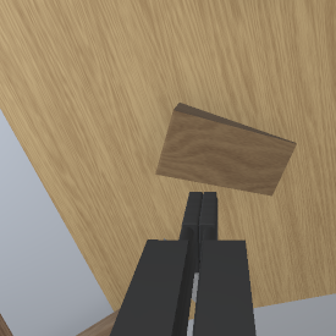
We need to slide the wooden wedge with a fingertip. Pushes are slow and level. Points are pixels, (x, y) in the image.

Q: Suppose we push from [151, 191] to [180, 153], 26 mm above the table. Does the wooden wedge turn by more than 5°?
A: Yes
